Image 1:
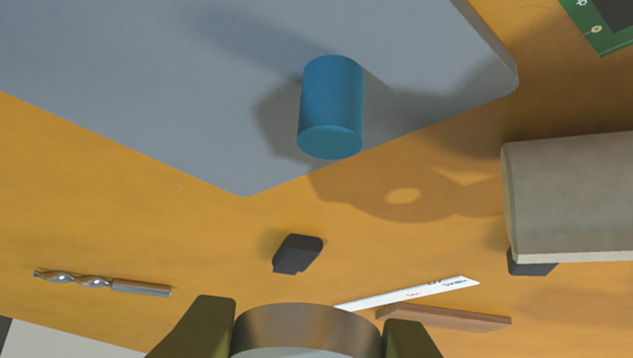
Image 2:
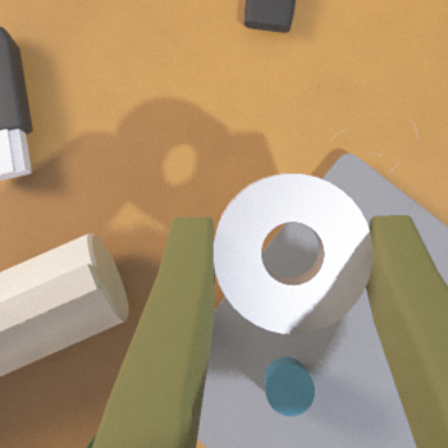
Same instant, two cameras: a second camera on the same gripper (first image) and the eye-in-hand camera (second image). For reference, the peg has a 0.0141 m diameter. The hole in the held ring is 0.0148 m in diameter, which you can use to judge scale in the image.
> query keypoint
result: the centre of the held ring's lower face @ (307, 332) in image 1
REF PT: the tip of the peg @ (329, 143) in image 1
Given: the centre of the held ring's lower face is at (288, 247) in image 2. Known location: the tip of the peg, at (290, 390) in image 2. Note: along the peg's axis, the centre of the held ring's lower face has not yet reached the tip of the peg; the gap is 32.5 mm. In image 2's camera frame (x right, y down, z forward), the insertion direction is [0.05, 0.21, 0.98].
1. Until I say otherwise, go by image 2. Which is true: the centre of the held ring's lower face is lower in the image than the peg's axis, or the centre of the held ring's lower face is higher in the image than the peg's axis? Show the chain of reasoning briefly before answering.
Leading end at (288, 247), peg at (290, 390)
Gap along the axis ≈ 32.5 mm
Pushed straight on, it lands at (282, 253)
Its miss has a component of 136.6 px toward the top of the picture
Scale that way ≈ 3.56 px/mm
Offset = 136.6 / 3.56 = 38.4 mm
Answer: Higher
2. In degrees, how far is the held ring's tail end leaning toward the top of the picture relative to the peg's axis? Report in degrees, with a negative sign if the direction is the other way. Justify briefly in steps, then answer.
Leading end at (288, 247)
10 mm back along its center line: (292, 253)
If it were straight, that would be at (291, 245)
The difference has a component of 7.8 px toward the bottom of the picture
At about 4.37 px/mm, that's 7.8 / 4.37 = 1.8 mm
Its tail end leans asin(1.8 / 10) = 10° that way, so its leading end points toward the top of the picture
Answer: -10
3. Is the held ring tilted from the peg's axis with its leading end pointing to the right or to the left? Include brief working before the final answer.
Leading end at (288, 247)
10 mm back along its center line: (292, 253)
If it were straight, that would be at (291, 245)
The difference has a component of 1.6 px to the right
At about 4.33 px/mm, that's 1.6 / 4.33 = 0.4 mm
Its tail end leans asin(0.4 / 10) = 2° that way, so its leading end points to the left
Answer: Left
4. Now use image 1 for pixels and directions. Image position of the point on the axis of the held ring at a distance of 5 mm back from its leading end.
(305, 352)
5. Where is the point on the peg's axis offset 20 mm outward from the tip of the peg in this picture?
(324, 231)
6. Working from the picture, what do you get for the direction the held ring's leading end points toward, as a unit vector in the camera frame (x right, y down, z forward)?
[0.08, -0.79, 0.61]
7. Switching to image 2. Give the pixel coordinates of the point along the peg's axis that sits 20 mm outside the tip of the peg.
(294, 403)
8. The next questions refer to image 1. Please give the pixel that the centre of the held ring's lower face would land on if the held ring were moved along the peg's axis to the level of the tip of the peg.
(315, 213)
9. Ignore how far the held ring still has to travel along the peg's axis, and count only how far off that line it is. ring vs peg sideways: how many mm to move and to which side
2.3 mm, right
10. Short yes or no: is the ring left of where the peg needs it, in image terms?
Yes
